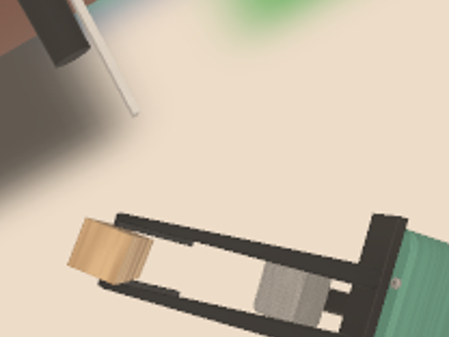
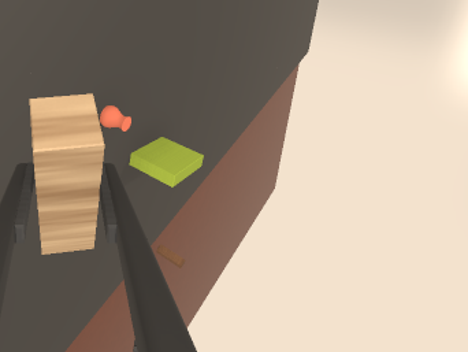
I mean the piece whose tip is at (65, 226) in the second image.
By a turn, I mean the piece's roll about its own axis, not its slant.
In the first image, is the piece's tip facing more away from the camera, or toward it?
Toward
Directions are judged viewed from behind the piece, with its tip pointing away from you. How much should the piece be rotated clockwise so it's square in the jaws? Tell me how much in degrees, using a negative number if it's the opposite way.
7
